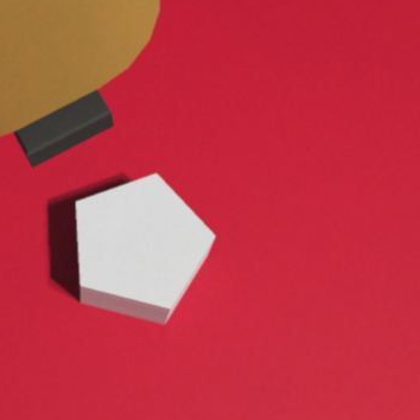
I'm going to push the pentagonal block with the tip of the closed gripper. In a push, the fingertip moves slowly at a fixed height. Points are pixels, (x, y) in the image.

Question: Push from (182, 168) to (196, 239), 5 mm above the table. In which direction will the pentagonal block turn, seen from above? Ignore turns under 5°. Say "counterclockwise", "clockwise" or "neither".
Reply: clockwise
